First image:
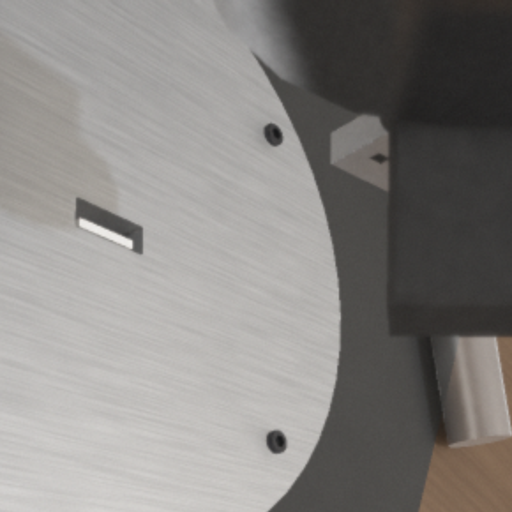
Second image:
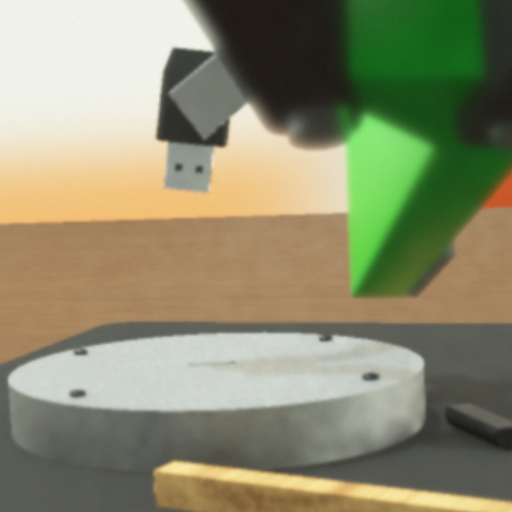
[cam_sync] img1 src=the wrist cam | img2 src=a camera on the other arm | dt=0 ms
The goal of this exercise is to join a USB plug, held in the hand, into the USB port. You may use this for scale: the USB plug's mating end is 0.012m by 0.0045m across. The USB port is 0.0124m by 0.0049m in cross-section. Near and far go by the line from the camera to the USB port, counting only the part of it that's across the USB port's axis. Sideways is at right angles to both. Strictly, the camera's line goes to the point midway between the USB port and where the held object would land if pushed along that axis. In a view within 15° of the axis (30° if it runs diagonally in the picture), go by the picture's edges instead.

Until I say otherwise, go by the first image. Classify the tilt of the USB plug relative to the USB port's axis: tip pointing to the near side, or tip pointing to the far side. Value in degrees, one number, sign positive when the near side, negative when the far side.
-9
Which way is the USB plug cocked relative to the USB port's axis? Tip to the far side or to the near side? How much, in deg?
9° to the far side
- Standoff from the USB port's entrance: 45 mm
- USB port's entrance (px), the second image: (212, 363)
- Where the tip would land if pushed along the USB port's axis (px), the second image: (193, 361)
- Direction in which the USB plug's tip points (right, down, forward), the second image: [-0.10, 0.99, 0.13]
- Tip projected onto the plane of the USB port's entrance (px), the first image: (135, 264)
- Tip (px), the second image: (186, 190)
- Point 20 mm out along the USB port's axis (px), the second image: (209, 287)
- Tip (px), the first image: (364, 165)
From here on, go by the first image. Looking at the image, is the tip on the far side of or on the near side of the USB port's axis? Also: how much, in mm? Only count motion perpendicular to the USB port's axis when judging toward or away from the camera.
1 mm to the far side
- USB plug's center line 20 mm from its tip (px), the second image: (194, 112)
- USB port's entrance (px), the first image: (110, 226)
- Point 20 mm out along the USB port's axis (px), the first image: (203, 183)
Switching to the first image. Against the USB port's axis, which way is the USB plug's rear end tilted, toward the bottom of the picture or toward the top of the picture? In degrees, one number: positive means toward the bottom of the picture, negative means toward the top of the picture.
-3
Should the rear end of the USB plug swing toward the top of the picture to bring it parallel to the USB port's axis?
No
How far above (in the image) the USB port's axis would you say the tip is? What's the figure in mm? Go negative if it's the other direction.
-6
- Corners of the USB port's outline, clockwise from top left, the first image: (76, 196), (143, 227), (142, 255), (74, 226)
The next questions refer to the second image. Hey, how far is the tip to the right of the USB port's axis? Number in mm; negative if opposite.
-5
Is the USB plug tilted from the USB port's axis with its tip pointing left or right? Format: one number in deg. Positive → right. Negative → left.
-9
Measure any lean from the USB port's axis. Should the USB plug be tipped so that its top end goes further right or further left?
left
